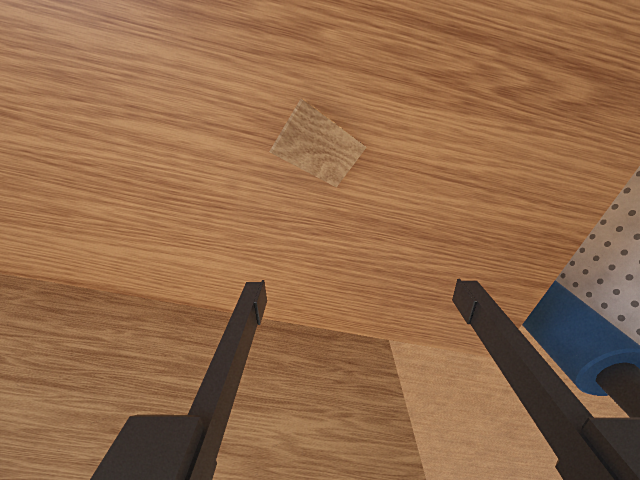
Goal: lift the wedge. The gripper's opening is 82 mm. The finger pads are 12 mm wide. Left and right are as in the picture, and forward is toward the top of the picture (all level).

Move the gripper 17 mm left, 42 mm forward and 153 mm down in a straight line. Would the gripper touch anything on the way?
Yes
